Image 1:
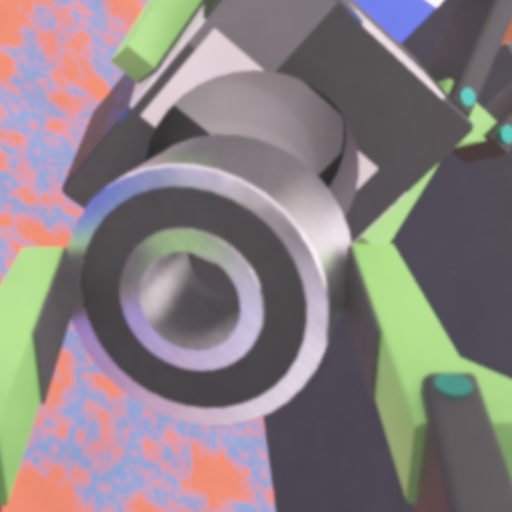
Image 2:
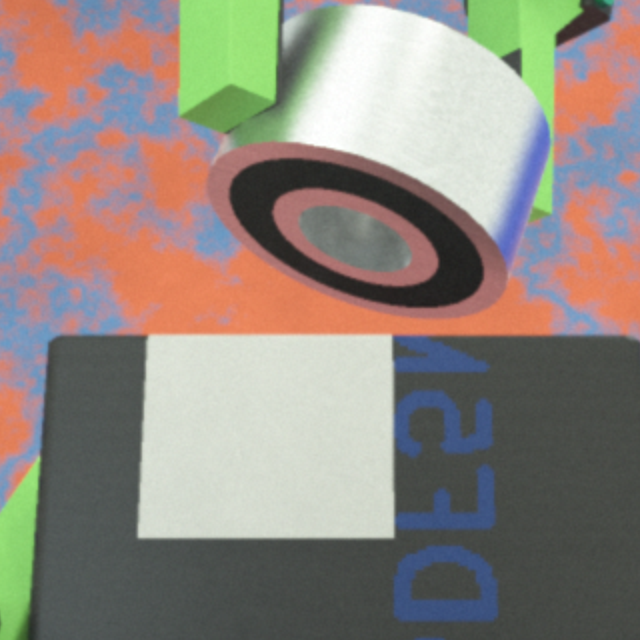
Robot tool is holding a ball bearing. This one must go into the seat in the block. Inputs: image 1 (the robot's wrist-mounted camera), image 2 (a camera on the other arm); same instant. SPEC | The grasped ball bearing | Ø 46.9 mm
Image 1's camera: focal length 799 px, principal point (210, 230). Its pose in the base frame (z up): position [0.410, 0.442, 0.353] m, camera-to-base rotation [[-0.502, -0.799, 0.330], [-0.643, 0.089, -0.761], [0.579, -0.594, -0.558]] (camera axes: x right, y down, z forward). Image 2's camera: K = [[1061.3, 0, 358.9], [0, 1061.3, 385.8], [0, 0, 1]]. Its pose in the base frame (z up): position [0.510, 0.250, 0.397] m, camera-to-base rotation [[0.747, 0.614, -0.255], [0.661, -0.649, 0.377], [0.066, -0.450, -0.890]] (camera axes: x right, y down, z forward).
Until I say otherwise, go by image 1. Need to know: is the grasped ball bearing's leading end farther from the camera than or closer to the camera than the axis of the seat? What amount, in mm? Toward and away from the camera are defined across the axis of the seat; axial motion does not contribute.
Farther, 4.0 mm

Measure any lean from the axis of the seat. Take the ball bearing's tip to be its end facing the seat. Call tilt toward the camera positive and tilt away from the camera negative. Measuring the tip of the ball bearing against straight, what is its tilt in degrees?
-9°

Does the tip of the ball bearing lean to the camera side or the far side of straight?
It leans to the far side, by 9°.
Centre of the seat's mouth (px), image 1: (251, 175)
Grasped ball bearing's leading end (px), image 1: (230, 254)
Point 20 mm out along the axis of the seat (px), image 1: (256, 214)
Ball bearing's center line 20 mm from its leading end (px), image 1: (196, 294)
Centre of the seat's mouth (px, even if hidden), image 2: (346, 416)
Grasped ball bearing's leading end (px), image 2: (354, 240)
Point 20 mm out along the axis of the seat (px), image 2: (346, 277)
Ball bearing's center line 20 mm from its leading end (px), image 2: (396, 131)
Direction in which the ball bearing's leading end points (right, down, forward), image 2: [-0.32, 0.89, -0.33]
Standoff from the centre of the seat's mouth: 28.2 mm
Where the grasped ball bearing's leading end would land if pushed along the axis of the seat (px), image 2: (354, 426)
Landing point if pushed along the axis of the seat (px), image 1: (227, 193)

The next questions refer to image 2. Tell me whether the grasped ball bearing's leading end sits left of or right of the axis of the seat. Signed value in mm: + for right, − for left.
1.1

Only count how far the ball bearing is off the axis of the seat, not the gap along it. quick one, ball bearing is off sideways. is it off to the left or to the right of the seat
to the right
